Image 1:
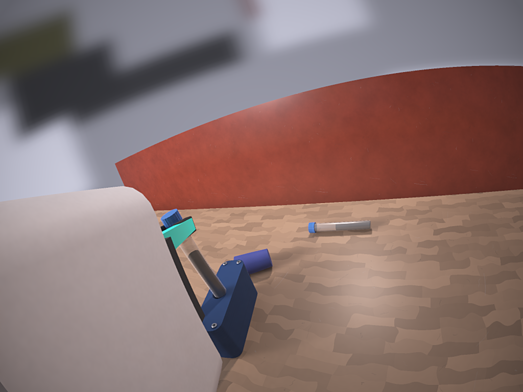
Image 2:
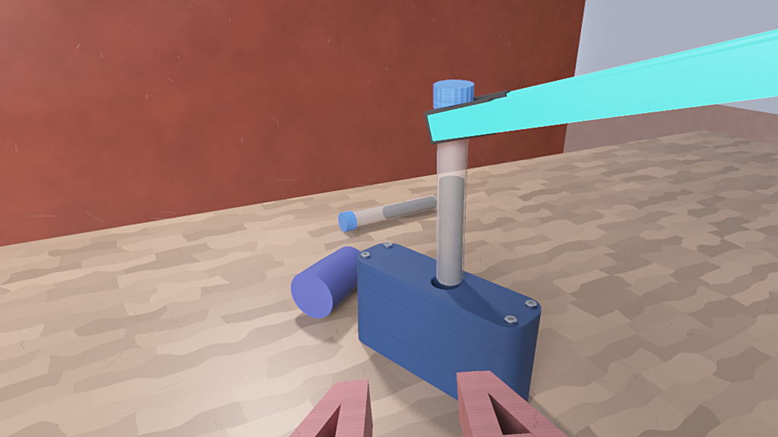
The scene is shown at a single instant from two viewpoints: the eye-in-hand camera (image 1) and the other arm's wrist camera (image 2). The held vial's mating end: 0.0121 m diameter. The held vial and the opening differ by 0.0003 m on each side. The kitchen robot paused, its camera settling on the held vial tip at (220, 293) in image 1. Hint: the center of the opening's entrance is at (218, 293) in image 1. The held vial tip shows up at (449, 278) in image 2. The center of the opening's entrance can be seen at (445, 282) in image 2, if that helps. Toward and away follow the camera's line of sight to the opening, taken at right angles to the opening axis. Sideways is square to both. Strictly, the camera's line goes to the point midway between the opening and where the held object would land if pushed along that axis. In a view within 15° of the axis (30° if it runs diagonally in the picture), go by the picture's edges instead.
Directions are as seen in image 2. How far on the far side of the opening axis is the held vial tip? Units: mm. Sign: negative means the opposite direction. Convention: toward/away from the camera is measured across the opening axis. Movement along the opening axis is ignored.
2.0
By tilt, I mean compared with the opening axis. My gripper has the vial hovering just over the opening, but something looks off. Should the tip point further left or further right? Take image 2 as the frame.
Further left.
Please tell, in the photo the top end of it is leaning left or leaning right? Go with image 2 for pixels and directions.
left
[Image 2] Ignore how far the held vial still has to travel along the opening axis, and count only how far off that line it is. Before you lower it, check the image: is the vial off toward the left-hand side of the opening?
No
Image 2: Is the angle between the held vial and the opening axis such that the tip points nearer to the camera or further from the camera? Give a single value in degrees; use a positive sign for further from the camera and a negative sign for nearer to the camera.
5
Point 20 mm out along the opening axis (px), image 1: (209, 278)
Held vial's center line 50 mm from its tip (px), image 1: (192, 251)
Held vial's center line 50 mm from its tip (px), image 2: (451, 175)
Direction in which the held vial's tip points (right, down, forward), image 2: [0.04, 0.89, 0.45]
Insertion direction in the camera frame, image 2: [-0.01, 0.92, 0.39]
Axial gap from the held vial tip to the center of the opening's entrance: 0.6 mm
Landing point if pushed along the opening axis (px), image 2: (449, 280)
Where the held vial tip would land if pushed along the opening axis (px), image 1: (221, 293)
